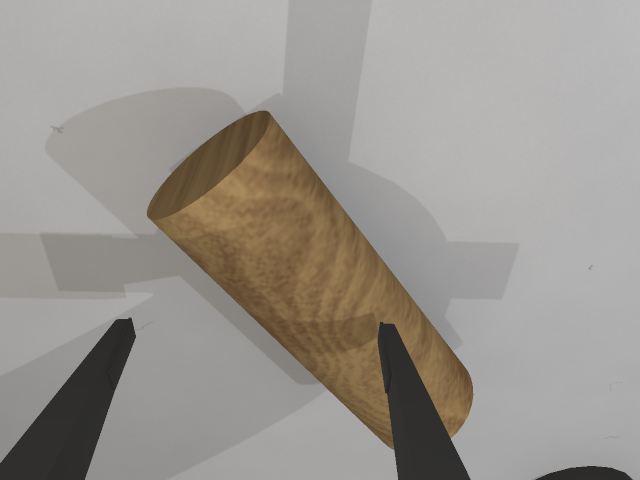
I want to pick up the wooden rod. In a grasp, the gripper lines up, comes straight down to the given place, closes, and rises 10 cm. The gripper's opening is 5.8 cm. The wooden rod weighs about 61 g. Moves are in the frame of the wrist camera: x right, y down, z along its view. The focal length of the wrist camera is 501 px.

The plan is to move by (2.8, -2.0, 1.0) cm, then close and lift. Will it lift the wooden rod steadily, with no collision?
No.

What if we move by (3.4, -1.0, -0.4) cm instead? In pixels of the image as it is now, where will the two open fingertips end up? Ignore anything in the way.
(276, 288) and (527, 293)

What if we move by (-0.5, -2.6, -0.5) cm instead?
(103, 213) and (360, 220)

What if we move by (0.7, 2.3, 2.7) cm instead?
(193, 390) and (392, 393)

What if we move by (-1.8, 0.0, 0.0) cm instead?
(57, 327) and (303, 331)
